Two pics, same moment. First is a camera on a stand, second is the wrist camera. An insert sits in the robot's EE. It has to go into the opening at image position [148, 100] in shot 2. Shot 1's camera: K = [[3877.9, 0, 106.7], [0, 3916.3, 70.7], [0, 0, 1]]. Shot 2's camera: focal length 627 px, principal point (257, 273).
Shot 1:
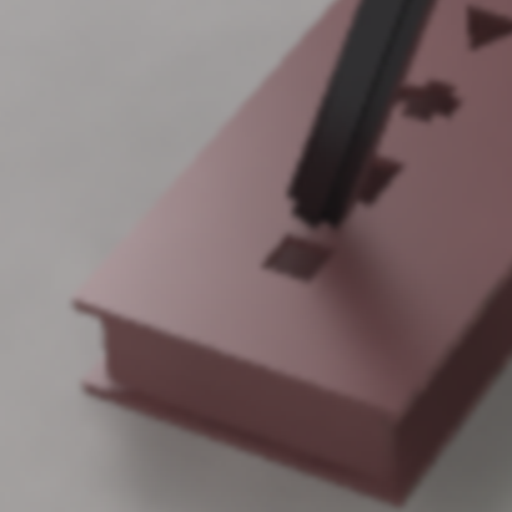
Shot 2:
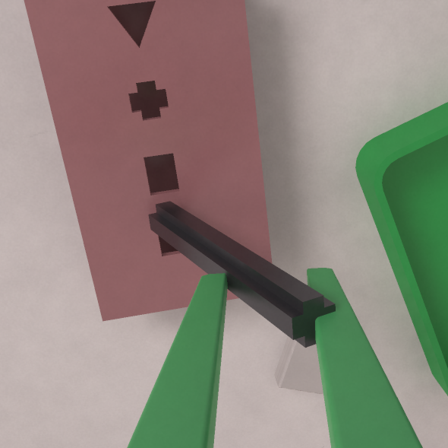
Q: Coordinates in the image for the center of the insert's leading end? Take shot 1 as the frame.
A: (318, 204)

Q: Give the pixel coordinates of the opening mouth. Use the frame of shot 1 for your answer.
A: (428, 100)

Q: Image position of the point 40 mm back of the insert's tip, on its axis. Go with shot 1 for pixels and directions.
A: (389, 24)

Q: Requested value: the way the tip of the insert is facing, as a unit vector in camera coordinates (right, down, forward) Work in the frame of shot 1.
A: [-0.21, 0.67, 0.71]

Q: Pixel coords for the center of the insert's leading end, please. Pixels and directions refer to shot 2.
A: (165, 218)

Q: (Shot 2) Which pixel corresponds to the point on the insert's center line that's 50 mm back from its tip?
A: (243, 272)

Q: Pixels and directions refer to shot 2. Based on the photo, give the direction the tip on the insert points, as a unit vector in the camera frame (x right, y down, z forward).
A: [-0.47, -0.31, 0.82]

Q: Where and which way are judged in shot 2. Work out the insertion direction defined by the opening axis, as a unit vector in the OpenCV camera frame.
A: [-0.16, -0.42, 0.90]

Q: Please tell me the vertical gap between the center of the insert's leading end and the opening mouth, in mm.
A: 3 mm

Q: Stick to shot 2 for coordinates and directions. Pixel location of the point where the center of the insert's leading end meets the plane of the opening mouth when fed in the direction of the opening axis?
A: (164, 214)

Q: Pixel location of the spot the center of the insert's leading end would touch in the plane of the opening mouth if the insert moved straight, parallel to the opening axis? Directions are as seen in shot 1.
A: (319, 221)

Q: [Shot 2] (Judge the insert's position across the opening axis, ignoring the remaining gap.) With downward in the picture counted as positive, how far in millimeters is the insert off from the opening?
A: +33 mm

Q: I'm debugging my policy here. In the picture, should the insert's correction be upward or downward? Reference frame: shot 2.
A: Upward

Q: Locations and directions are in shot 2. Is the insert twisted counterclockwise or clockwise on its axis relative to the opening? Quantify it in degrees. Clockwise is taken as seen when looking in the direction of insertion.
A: Clockwise, 2°

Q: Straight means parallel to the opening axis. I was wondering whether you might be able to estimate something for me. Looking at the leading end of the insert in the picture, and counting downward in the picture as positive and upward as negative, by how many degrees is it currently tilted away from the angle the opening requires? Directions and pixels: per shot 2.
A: +4°

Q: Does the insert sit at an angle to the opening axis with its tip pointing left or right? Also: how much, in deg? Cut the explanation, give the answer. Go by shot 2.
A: Left, 19°

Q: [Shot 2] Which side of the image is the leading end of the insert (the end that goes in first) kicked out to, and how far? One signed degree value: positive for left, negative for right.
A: 19°

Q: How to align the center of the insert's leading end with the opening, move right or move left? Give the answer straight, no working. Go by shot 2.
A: Left

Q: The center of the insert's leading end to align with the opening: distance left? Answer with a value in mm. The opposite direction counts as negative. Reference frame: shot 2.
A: +2
